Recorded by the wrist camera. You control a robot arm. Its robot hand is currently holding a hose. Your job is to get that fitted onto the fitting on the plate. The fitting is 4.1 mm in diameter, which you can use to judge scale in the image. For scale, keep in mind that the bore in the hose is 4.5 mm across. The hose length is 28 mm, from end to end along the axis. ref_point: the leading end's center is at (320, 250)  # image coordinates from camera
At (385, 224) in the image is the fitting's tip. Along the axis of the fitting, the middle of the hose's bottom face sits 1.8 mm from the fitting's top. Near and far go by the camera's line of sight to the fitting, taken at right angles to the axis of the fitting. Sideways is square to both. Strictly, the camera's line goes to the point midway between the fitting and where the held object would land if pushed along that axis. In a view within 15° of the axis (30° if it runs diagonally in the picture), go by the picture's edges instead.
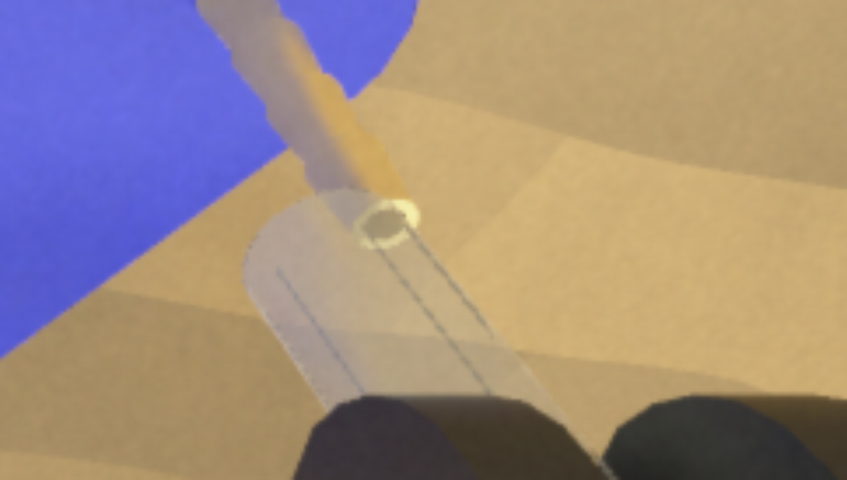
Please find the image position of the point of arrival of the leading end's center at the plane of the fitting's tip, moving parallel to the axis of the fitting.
(307, 229)

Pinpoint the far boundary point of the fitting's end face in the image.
(397, 243)

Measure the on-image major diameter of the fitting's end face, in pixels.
69 px

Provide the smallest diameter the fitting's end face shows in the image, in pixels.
46 px

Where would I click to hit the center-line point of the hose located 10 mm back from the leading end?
(416, 380)

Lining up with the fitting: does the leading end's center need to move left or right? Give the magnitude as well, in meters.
right, 0.0032 m

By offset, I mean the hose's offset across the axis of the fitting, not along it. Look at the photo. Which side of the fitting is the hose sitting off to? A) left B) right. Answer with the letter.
A

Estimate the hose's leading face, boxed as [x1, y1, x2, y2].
[240, 184, 401, 312]

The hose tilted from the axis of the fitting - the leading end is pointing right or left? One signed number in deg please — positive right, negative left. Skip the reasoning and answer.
-3

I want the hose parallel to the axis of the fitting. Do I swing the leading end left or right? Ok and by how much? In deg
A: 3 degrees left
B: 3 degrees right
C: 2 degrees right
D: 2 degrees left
B

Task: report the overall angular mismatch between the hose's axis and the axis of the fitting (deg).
4 degrees
